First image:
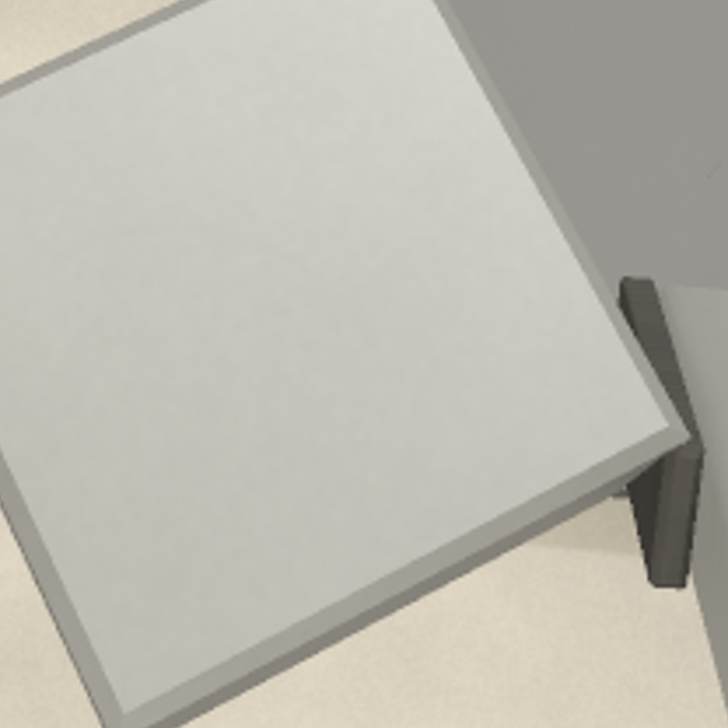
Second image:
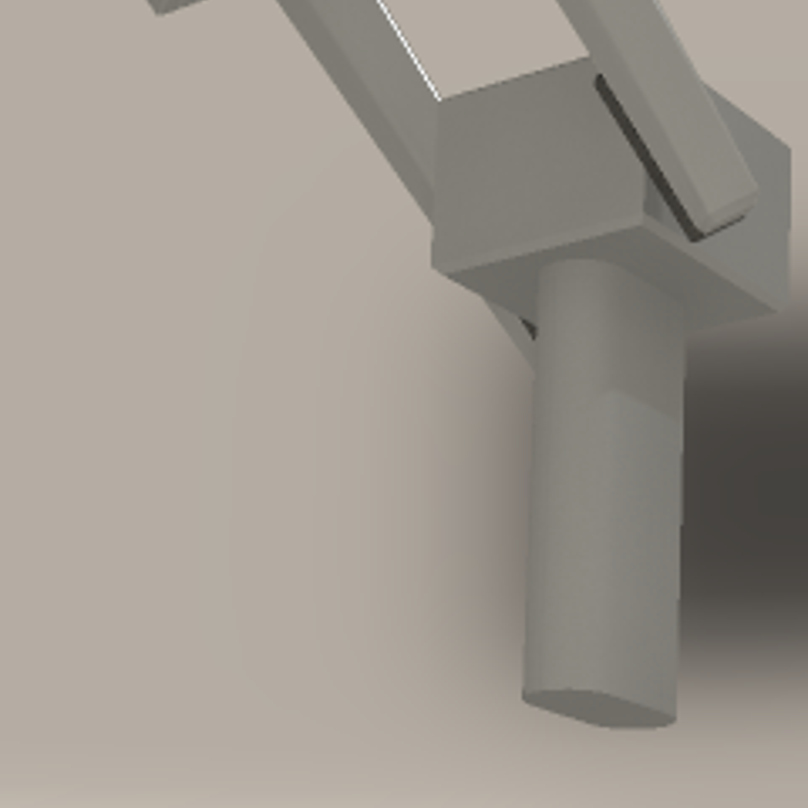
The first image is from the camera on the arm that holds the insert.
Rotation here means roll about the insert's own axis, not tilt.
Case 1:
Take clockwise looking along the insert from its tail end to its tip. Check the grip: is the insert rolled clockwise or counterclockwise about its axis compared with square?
Counterclockwise
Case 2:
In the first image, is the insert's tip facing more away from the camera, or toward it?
Away
